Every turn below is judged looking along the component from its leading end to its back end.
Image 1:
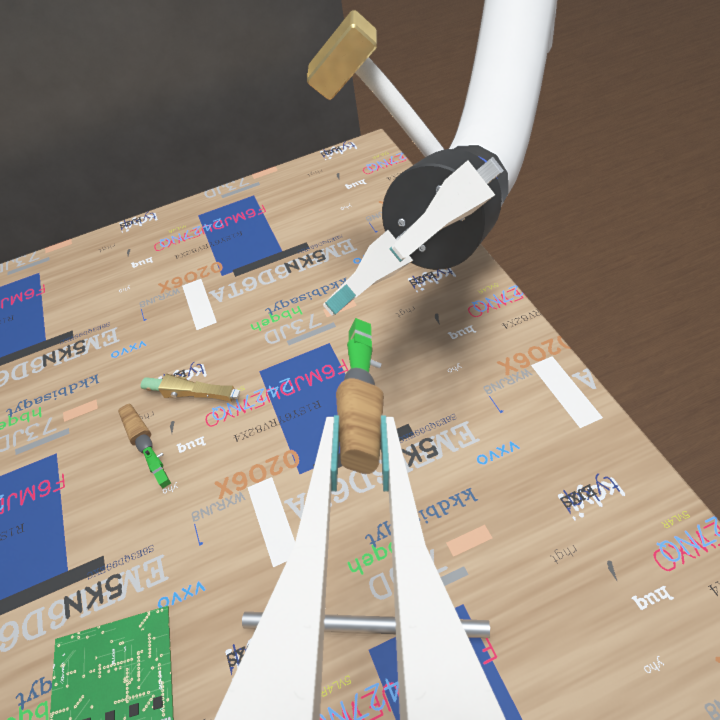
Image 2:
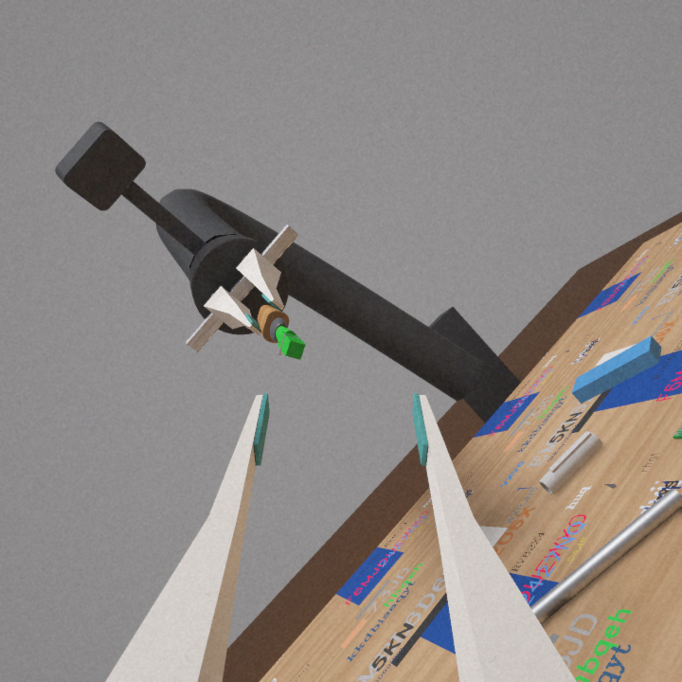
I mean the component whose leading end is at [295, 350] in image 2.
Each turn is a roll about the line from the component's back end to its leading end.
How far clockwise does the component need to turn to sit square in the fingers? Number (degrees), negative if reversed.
24
